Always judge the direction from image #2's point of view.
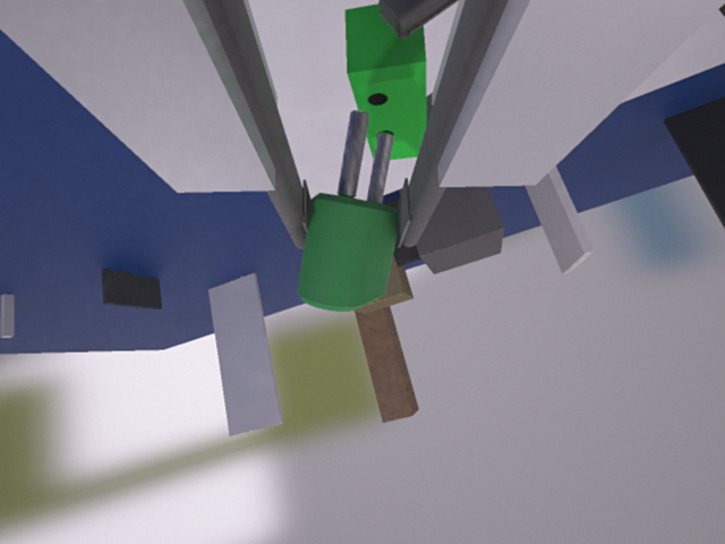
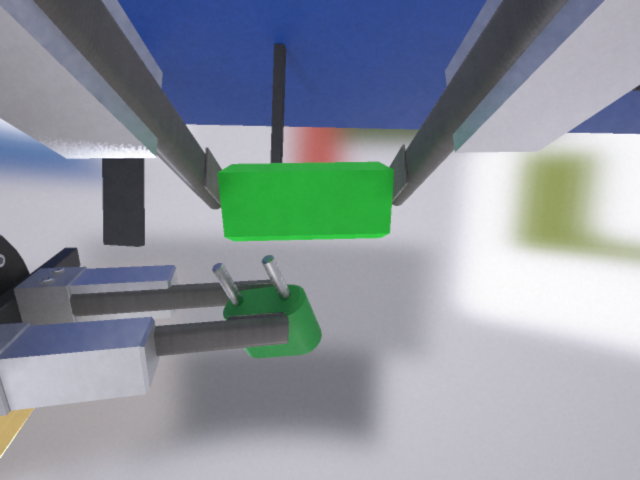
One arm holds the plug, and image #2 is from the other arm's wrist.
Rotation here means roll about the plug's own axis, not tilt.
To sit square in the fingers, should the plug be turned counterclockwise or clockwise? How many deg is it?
Counterclockwise, 23°
